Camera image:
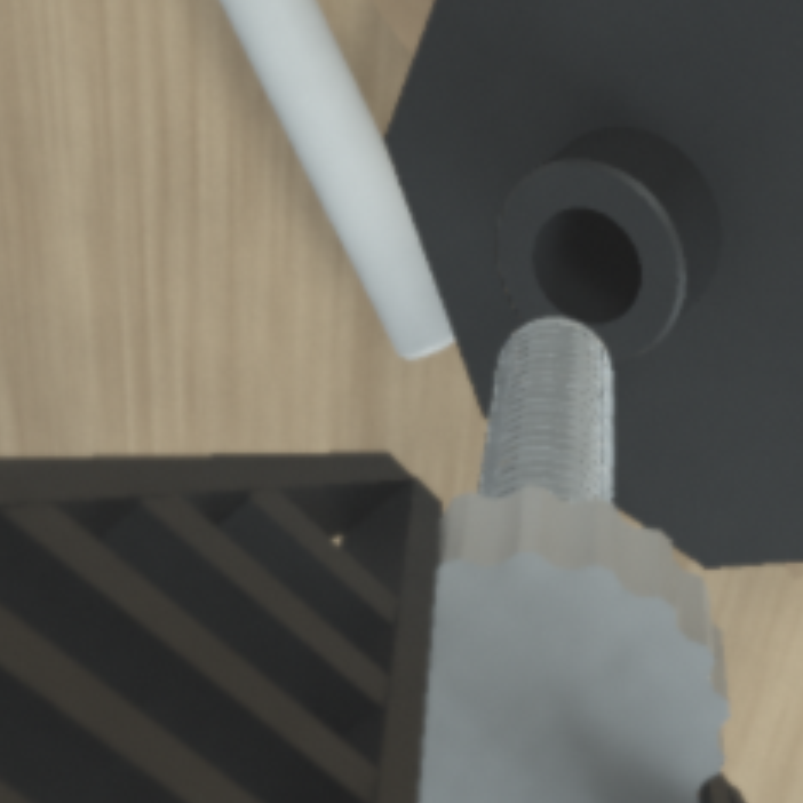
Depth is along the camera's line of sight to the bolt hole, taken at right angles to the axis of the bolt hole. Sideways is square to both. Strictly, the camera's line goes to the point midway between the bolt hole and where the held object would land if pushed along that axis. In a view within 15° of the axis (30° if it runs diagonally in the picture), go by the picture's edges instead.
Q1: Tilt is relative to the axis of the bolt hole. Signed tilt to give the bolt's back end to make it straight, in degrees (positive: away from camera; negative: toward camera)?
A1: +16°
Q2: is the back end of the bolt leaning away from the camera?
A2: no
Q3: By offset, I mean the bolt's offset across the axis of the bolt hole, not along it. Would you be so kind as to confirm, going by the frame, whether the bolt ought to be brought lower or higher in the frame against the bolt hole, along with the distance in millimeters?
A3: Higher, 3.6 mm
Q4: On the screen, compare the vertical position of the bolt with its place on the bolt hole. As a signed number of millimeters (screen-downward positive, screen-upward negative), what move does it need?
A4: -3.6 mm
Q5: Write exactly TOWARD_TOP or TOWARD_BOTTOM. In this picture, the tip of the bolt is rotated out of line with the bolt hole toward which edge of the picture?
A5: TOWARD_TOP
